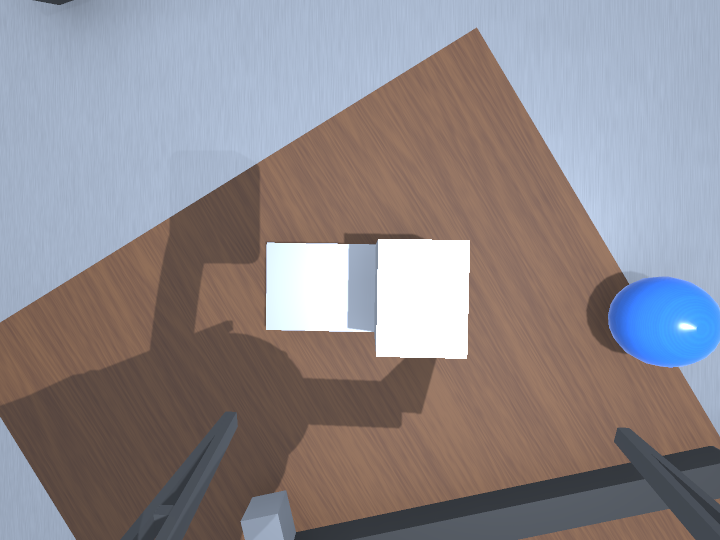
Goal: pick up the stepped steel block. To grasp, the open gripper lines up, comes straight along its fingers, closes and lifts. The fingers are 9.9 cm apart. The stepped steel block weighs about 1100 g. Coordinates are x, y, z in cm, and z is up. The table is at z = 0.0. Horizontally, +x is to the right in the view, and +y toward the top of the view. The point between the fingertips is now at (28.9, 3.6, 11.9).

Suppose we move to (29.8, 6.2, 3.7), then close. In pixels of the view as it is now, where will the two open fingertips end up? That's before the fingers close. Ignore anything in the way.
(314, 293) and (522, 300)

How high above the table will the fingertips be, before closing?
3.7 cm

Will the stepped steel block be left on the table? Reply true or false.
false

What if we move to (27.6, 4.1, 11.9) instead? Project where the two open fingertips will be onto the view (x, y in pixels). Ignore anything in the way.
(188, 399) and (564, 414)

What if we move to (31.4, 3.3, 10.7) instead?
(337, 411) and (677, 425)

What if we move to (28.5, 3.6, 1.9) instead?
(295, 339) and (483, 346)

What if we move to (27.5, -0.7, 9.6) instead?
(221, 517) and (524, 531)

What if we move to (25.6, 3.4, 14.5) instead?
(28, 479) and (530, 502)

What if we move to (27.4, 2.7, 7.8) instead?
(235, 395) and (502, 406)
